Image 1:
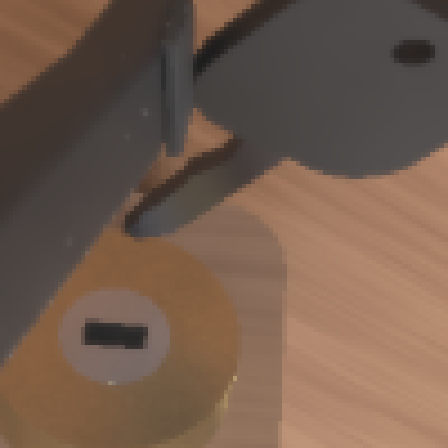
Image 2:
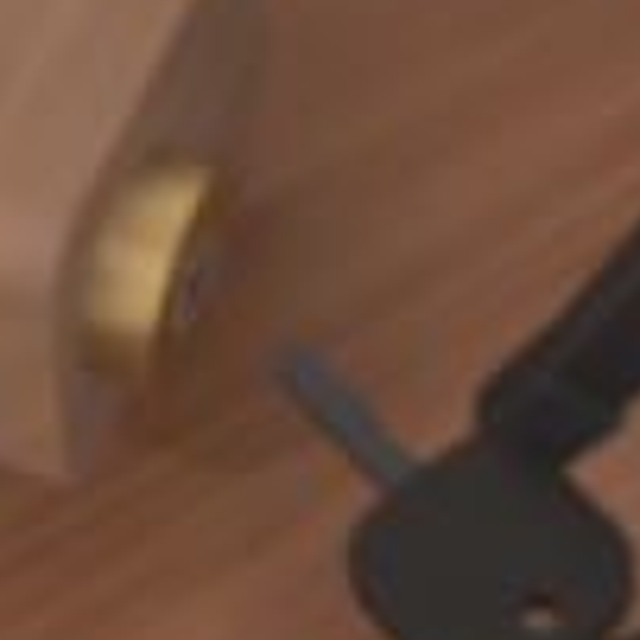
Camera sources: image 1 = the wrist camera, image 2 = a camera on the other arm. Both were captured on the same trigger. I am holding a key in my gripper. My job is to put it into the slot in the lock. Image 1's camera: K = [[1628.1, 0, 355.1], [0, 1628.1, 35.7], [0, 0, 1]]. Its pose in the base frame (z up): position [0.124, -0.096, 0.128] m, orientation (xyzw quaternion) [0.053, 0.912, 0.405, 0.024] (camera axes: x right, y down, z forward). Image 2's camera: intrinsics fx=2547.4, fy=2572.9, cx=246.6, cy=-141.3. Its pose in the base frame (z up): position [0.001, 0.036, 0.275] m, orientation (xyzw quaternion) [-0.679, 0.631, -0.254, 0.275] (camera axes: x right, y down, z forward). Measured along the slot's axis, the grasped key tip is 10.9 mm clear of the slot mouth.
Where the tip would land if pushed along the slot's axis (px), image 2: (196, 315)
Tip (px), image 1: (131, 227)
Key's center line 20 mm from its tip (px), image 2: (394, 463)
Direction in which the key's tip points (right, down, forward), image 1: [-0.67, 0.46, 0.58]
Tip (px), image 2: (283, 344)
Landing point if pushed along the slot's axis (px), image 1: (123, 283)

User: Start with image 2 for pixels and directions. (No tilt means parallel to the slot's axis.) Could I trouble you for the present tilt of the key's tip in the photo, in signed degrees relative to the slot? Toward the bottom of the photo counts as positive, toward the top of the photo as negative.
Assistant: -25°

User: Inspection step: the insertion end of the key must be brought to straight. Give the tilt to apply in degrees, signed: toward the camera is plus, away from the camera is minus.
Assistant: 20°

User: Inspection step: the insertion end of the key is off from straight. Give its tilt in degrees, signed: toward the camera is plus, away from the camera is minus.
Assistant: -20°

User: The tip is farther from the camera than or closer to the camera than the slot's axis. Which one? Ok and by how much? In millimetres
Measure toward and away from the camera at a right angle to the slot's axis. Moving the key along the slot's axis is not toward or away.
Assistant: 5.6 mm farther
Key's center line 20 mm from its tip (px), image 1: (248, 148)
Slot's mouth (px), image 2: (195, 279)
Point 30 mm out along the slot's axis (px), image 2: (445, 361)
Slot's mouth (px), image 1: (115, 335)
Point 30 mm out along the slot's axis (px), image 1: (138, 171)
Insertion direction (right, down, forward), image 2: [-0.93, -0.26, 0.25]

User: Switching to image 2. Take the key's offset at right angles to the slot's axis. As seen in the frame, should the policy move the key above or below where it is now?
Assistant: Above

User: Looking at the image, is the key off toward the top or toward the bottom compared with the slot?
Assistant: It's off toward the bottom of the image.
